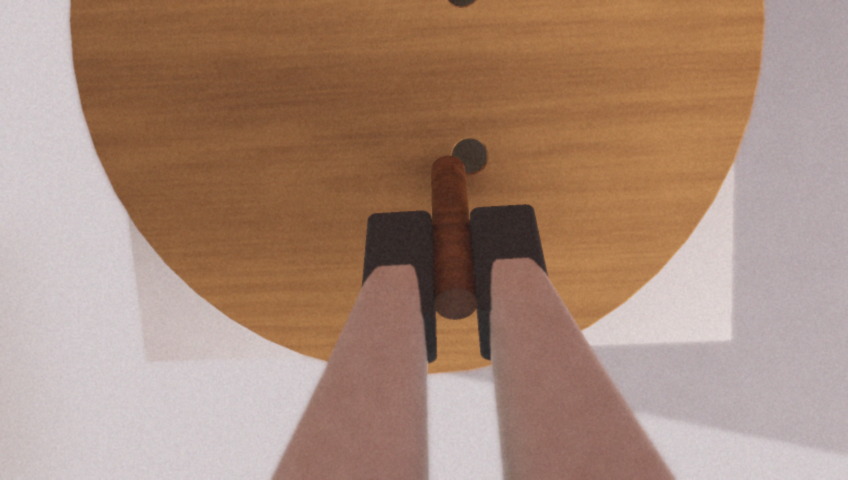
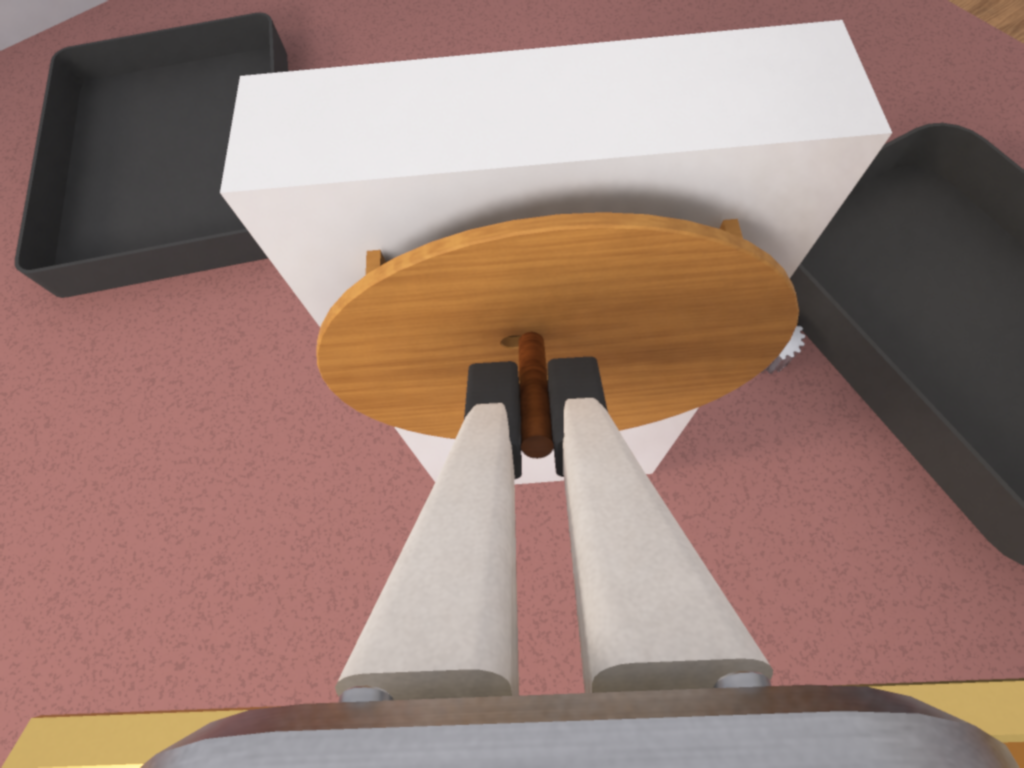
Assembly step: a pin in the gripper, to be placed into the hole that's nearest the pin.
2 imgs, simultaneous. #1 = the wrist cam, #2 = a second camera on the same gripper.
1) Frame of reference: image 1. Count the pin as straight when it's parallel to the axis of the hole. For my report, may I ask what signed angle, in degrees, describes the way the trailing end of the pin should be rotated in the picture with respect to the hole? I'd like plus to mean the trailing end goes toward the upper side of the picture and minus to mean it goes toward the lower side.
+28°

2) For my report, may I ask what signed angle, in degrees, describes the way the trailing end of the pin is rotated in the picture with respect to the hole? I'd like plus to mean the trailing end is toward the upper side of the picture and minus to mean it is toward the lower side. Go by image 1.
-28°

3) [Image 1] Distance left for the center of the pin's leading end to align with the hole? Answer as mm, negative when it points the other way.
-3.7

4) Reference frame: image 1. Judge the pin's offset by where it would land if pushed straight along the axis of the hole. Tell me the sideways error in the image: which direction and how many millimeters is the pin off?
Left, 3.7 mm

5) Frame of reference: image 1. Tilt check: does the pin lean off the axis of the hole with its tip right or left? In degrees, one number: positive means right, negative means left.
-3

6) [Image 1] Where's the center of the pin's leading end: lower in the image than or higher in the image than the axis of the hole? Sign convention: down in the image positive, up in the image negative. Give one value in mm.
2.3

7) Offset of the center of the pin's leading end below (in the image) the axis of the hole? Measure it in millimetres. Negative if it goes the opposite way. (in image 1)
2.3

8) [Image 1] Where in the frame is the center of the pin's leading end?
[447, 170]

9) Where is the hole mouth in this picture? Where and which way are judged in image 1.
[469, 156]

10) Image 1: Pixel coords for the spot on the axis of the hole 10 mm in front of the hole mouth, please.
[469, 160]

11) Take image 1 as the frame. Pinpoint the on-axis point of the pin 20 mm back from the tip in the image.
[452, 242]

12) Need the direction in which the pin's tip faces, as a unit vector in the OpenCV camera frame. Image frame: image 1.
[-0.01, -0.62, 0.78]

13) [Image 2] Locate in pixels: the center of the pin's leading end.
[531, 342]

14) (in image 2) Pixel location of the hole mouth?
[514, 342]

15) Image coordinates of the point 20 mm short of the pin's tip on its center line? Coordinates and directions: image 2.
[534, 398]

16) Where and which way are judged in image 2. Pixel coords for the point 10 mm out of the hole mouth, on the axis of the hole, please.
[517, 381]

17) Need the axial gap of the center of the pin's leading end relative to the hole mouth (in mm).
1.6

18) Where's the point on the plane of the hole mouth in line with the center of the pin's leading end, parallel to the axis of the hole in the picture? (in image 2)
[530, 336]

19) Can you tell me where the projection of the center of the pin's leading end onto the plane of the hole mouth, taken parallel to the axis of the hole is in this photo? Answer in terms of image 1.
[448, 169]

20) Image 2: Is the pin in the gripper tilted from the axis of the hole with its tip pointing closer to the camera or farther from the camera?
farther

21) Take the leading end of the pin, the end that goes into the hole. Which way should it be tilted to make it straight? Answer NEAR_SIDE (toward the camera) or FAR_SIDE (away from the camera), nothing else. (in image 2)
NEAR_SIDE
